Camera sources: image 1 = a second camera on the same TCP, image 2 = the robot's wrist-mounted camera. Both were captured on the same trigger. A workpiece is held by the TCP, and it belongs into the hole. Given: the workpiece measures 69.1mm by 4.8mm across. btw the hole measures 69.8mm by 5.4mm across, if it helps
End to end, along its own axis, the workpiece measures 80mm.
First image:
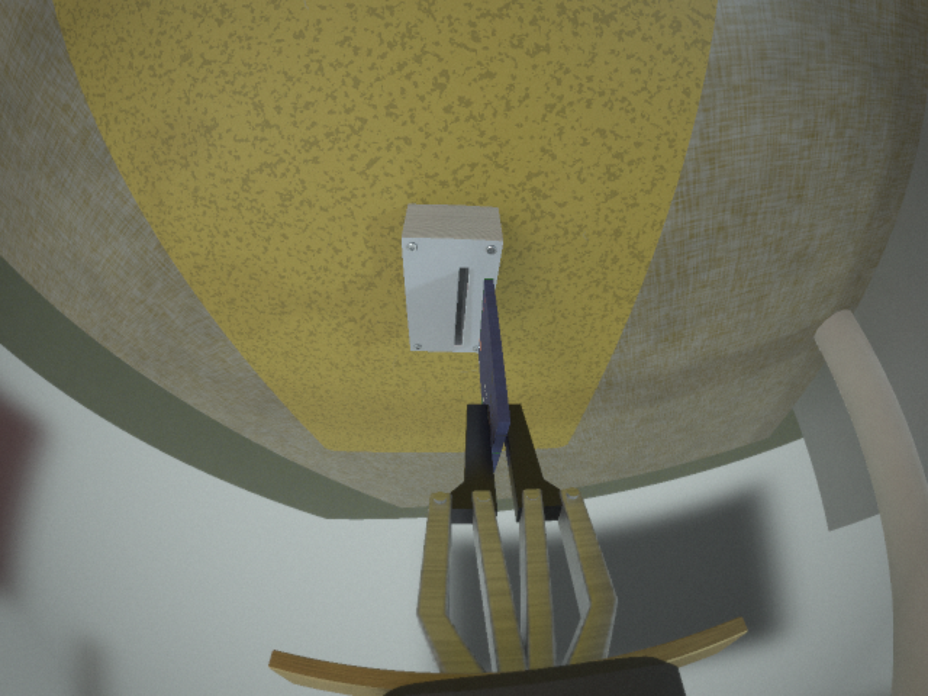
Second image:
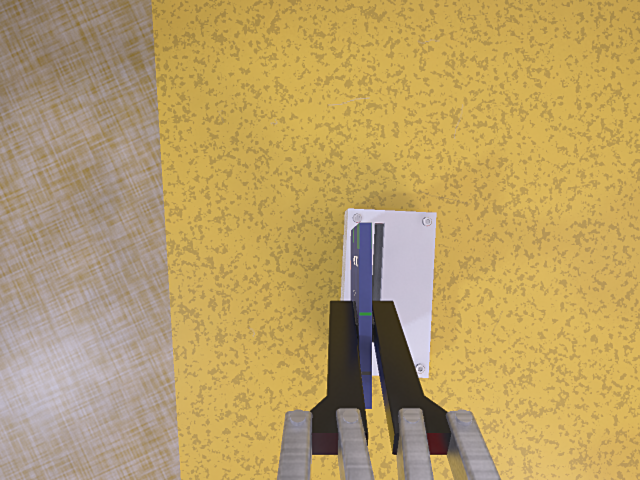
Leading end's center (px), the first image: (484, 321)
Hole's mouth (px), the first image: (460, 311)
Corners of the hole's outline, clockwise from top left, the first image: (459, 268), (469, 268), (462, 345), (454, 345)
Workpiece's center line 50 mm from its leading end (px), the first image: (491, 397)
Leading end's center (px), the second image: (354, 292)
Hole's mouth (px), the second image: (376, 282)
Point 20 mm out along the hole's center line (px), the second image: (381, 286)
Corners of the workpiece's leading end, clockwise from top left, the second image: (350, 230), (358, 230), (358, 355), (350, 354)
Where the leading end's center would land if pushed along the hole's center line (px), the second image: (352, 290)
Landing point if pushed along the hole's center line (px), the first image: (484, 306)
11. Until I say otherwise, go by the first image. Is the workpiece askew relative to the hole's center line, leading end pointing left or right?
Left
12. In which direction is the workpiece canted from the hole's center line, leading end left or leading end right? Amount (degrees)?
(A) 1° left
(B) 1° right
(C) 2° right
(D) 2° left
D
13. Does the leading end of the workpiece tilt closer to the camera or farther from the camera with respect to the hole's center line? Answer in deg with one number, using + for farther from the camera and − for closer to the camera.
-1
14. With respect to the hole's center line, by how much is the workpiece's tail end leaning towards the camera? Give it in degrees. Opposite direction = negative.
-1
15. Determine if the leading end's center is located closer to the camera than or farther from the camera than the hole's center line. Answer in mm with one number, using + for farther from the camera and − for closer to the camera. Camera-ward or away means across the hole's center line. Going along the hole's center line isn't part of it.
-3.9
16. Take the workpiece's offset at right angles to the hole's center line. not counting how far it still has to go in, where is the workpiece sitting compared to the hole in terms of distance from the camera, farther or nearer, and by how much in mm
nearer, 3.9 mm
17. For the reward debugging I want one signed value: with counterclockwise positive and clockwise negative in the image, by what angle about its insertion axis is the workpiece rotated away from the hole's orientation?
3°
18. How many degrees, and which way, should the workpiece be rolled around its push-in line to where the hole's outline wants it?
3° clockwise.
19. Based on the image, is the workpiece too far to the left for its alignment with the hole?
No
